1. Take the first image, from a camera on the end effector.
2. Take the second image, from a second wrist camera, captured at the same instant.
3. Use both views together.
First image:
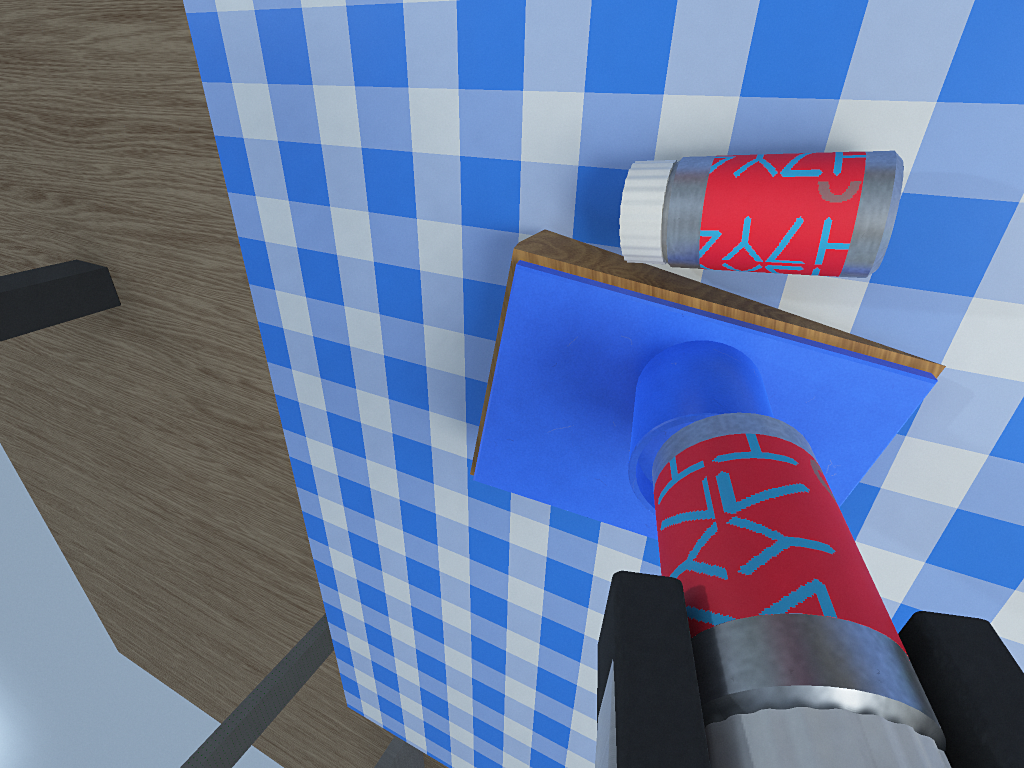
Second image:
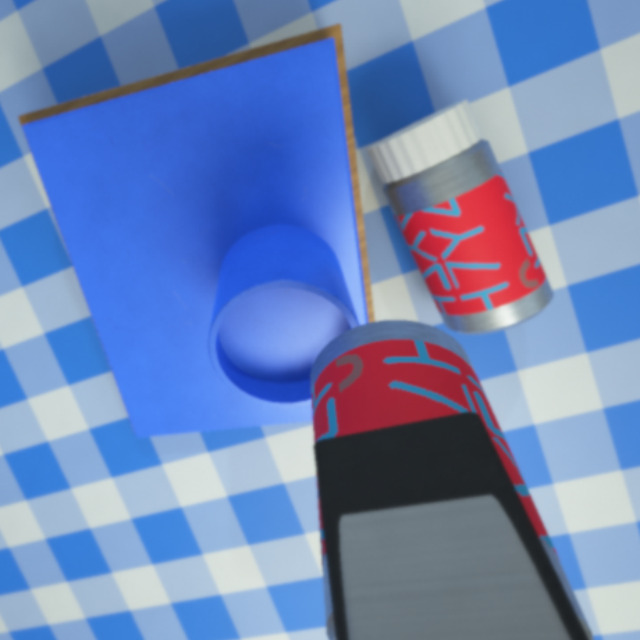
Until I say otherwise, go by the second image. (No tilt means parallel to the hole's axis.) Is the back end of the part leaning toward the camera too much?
No
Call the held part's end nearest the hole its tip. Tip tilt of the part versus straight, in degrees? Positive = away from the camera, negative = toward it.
-6.3°
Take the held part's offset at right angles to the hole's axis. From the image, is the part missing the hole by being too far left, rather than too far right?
No
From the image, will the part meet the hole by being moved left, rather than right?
Yes
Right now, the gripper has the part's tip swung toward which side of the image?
Right
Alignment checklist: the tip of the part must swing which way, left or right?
left
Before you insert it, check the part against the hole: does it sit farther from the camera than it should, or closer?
Closer
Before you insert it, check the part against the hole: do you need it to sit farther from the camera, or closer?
Farther
